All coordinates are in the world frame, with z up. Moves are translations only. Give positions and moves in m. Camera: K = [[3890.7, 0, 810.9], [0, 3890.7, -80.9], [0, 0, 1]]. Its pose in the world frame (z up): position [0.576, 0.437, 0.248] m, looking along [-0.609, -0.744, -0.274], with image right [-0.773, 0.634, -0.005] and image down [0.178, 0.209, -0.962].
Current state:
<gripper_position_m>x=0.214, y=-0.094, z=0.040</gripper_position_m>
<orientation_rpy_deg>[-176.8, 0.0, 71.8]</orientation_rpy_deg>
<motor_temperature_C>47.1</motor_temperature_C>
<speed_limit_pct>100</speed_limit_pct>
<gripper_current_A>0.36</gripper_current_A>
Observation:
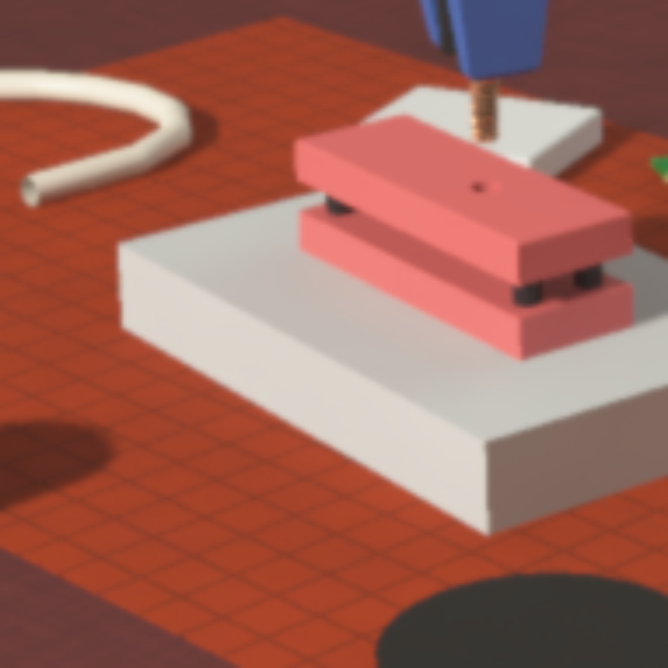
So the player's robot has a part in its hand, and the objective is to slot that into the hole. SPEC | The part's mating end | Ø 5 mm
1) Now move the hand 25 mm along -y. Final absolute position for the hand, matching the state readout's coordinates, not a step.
x=0.214, y=-0.119, z=0.040
